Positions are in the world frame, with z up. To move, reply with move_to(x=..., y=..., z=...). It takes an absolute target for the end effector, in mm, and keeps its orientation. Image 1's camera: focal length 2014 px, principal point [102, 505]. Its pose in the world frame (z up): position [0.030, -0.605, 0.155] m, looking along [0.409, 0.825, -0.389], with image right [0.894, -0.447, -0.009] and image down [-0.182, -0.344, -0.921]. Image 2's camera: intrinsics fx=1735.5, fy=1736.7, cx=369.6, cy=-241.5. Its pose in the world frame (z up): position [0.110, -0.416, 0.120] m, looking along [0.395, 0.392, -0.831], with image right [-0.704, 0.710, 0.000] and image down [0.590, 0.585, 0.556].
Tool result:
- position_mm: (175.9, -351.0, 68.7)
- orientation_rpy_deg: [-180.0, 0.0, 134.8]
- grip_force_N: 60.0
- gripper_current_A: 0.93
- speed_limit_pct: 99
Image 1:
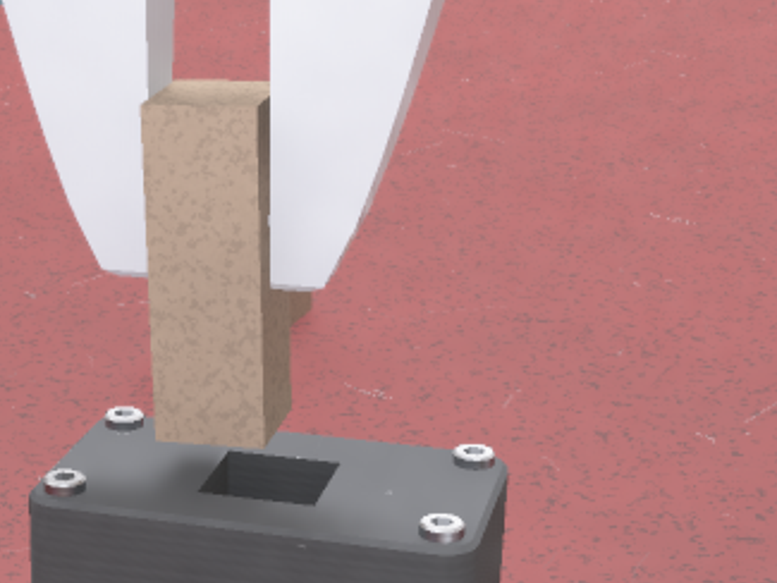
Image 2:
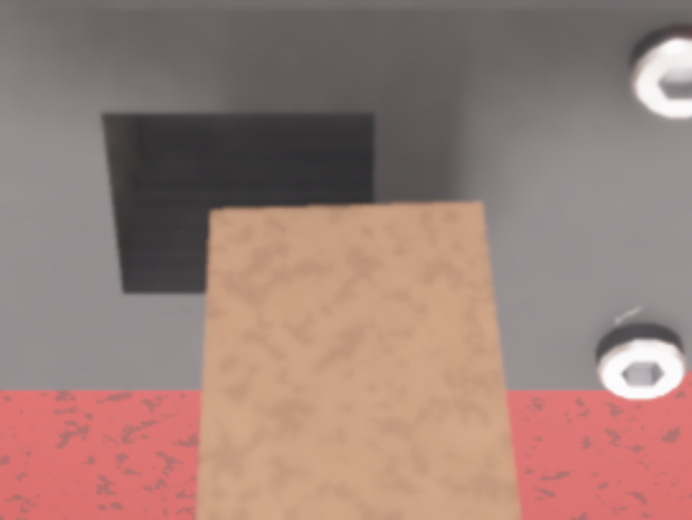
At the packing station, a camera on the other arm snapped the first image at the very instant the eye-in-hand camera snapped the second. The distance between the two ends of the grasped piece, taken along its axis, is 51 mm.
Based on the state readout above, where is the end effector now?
(175.9, -351.0, 68.7)
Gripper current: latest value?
0.93 A
